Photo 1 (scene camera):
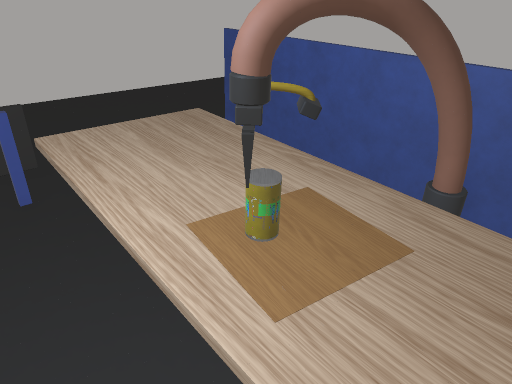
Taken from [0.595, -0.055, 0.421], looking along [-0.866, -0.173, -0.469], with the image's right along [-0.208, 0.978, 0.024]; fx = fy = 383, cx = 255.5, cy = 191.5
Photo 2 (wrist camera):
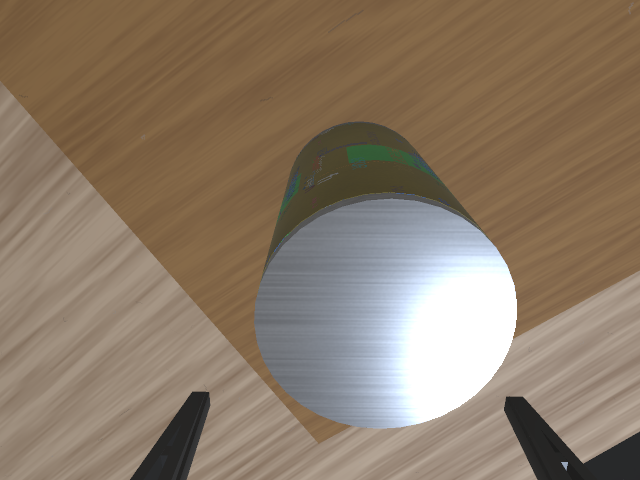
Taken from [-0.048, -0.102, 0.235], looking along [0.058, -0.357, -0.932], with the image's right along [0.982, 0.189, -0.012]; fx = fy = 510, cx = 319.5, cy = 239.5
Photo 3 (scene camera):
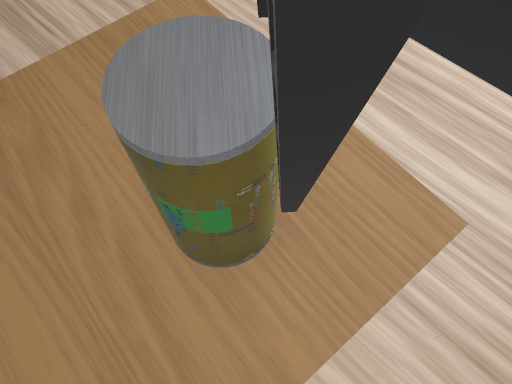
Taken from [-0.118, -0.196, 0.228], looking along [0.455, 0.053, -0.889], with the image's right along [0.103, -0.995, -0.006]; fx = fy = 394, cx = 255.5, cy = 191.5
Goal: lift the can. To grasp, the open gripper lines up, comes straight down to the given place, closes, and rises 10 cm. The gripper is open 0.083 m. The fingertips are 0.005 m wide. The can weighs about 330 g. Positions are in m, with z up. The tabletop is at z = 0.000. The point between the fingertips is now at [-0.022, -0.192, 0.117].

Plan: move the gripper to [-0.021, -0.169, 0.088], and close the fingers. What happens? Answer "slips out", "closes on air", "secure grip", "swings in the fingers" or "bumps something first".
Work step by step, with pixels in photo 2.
Open fingertips: [237, 280] and [498, 284]
Their height above the table: 0.088 m
Way in: clear.
The fingers overlap it by 0.034 m from their tips.
Width at the pads: 0.065 m
Once gripped, the pads press on it about 5° from head-on.
Weight: about 330 g
Center of mass: [366, 237], 0.005 m horizontally from the middle of where it's gripped
The pads can hold that.
Answer: secure grip

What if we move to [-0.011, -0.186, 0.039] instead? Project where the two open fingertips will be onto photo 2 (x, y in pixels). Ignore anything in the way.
[276, 271] and [473, 274]
